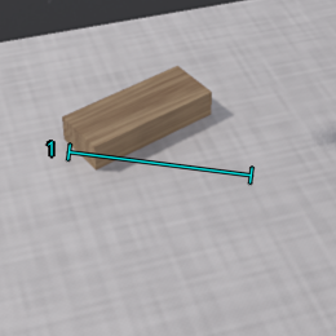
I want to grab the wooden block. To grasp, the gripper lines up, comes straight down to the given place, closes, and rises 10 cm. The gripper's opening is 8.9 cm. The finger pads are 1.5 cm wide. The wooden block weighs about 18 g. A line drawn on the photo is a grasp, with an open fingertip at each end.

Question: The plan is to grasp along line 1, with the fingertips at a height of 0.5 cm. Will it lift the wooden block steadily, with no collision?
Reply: No
